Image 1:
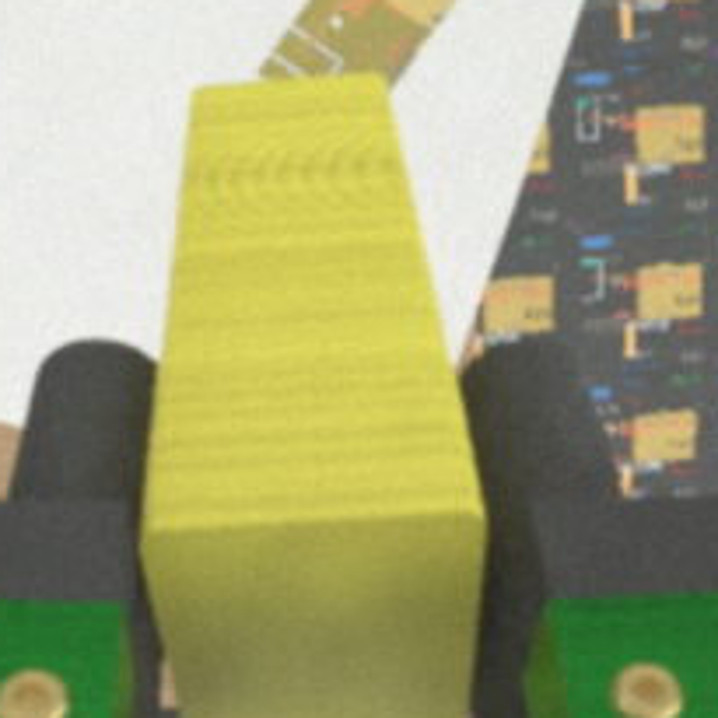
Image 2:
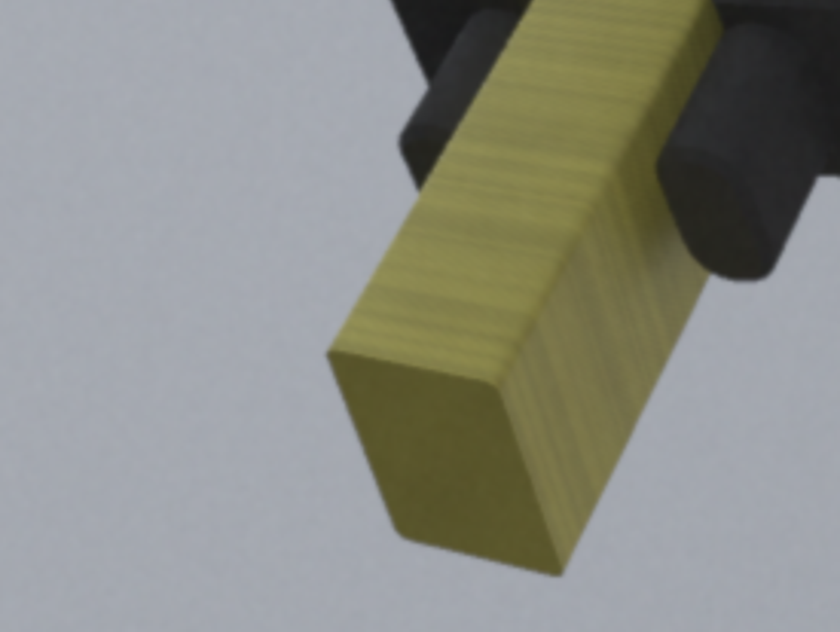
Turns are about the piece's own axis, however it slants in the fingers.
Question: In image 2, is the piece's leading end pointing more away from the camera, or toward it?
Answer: toward
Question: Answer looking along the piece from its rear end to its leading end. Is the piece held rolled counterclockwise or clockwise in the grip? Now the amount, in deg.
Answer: counterclockwise, 5°
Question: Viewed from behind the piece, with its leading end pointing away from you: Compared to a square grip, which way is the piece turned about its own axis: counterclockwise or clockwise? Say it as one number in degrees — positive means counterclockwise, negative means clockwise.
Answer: 5
